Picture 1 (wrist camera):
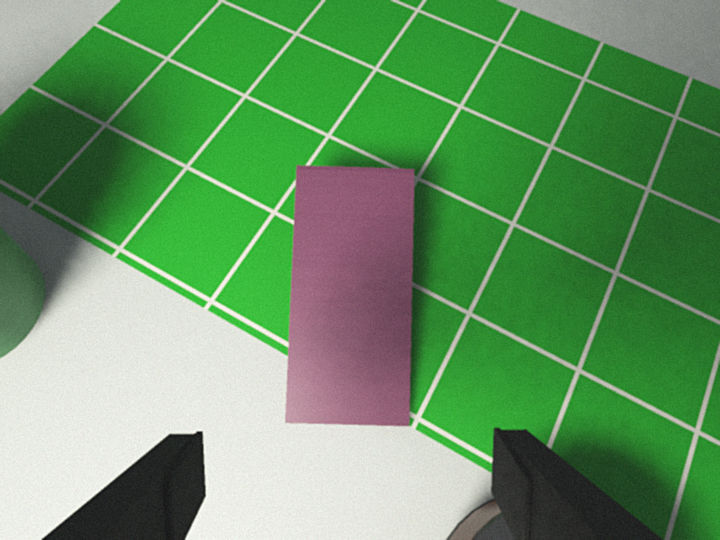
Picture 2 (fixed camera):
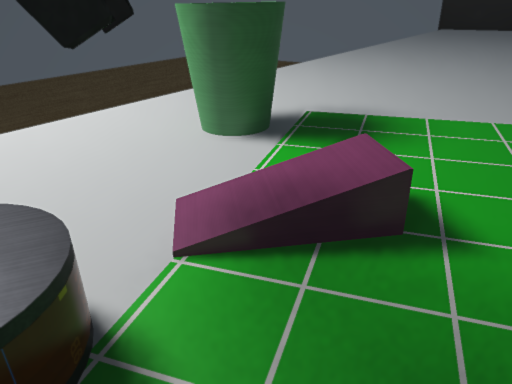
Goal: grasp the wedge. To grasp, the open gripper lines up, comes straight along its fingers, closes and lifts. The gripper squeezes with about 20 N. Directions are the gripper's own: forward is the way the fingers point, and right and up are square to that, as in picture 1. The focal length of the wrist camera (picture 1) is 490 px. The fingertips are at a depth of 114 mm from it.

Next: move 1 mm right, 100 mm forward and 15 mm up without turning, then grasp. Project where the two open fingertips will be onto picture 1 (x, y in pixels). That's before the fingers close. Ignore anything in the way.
(272, 307) and (428, 307)

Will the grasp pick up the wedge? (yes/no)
yes
